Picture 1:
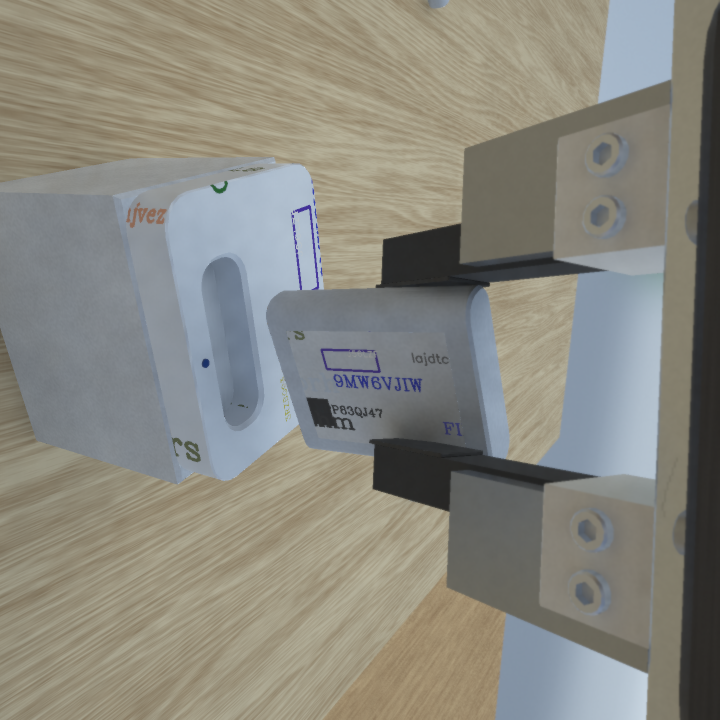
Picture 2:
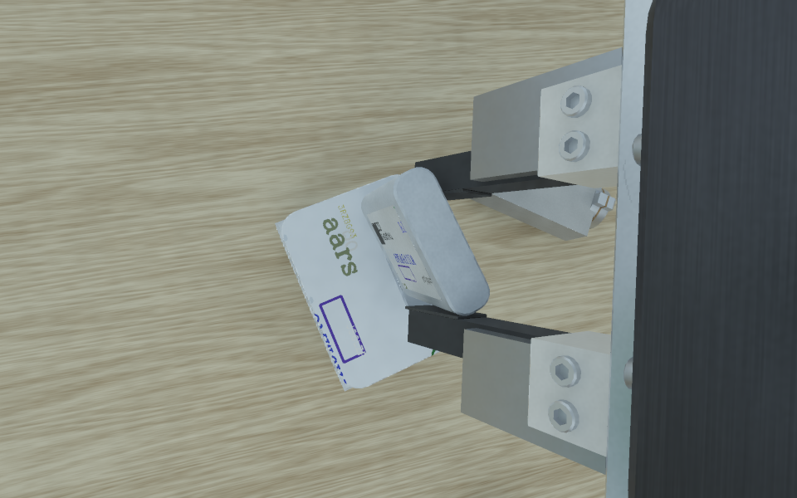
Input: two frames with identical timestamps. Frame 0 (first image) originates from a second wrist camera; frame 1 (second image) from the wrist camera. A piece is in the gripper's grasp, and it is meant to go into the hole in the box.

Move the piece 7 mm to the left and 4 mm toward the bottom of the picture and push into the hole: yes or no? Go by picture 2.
No. That move goes the wrong way. Tilt the piece's back end 2.8° to the left and 6.1° toward the top of the picture, pivoting on its leading end. Roll it 6.0° clockwise, as seen from its back end. Shift the piece 7 mm to the right and 4 mm toward the bottom of the picture. Then guide it straight in.
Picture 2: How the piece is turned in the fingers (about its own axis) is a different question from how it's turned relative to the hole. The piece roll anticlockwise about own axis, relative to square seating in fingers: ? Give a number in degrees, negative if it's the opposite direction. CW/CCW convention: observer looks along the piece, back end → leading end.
30.3
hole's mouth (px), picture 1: (235, 345)
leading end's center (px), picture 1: (298, 372)
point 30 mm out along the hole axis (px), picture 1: (349, 364)
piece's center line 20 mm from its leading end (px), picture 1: (374, 376)
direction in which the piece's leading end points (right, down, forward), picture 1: [-0.86, -0.03, 0.52]
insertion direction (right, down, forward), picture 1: [-0.87, -0.14, 0.47]
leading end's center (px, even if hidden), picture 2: (397, 243)
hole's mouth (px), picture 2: (408, 259)
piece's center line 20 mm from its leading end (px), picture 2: (413, 243)
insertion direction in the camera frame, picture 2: [-0.20, 0.10, 0.97]
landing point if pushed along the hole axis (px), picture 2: (389, 247)
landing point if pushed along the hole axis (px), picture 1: (252, 364)
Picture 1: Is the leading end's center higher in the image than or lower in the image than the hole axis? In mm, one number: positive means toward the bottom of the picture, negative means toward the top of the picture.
4
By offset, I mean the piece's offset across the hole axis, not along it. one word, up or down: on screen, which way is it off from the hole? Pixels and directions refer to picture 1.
down
